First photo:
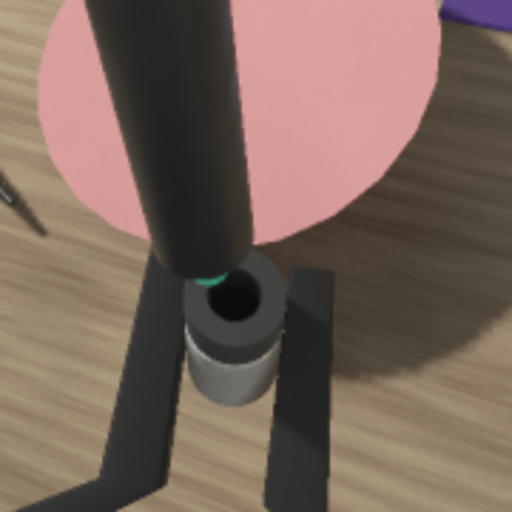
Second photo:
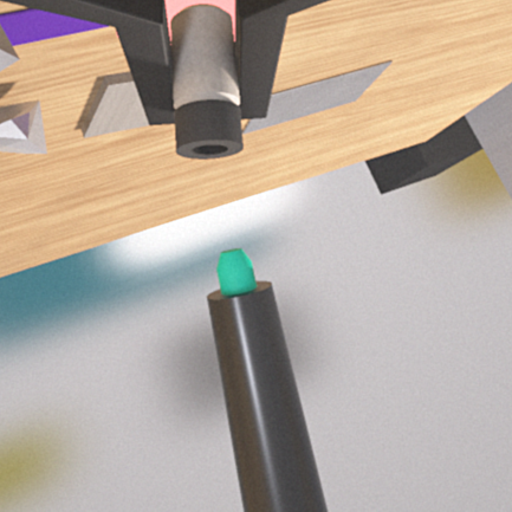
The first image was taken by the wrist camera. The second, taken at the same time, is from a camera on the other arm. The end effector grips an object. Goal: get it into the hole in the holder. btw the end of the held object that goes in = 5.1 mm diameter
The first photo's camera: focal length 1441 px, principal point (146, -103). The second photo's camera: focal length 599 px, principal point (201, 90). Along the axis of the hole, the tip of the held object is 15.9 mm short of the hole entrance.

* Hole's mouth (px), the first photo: (234, 294)
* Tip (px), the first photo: (209, 271)
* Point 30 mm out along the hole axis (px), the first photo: (238, 178)
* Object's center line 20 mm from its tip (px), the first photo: (183, 133)
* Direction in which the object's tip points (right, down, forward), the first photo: [0.14, 0.75, 0.65]
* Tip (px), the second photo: (230, 250)
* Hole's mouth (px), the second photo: (209, 150)
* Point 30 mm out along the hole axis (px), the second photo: (223, 359)
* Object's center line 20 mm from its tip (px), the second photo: (261, 397)
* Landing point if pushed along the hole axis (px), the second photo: (223, 142)
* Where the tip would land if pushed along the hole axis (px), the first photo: (210, 325)

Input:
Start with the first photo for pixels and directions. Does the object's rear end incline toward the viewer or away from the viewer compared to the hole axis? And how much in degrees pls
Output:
15° away

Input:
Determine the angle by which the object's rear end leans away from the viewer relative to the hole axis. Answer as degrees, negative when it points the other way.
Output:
+15

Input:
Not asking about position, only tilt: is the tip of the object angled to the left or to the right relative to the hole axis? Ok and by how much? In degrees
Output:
6° right

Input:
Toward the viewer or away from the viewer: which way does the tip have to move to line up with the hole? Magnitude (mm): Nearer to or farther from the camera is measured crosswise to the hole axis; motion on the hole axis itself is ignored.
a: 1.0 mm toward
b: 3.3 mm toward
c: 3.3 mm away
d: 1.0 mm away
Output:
c

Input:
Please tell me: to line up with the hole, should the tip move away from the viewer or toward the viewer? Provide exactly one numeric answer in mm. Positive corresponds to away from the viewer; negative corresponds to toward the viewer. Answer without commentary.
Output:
+3.3
